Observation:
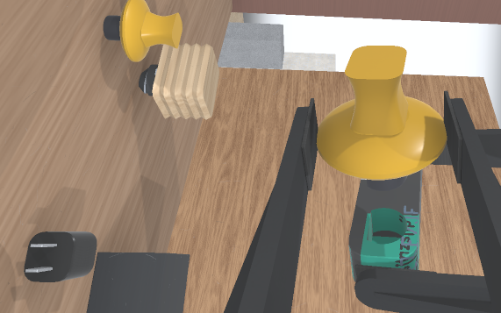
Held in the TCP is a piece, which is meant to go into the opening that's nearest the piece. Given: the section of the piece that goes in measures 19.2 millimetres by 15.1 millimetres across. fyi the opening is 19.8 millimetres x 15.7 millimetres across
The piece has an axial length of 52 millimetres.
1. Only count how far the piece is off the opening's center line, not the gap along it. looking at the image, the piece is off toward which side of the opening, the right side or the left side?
the right side
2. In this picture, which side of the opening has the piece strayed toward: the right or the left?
It has strayed toward the right.
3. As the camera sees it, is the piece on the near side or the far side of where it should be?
the far side
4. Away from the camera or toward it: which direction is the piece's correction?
Toward the camera.
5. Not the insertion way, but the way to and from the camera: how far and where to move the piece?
8.1 mm closer to the camera
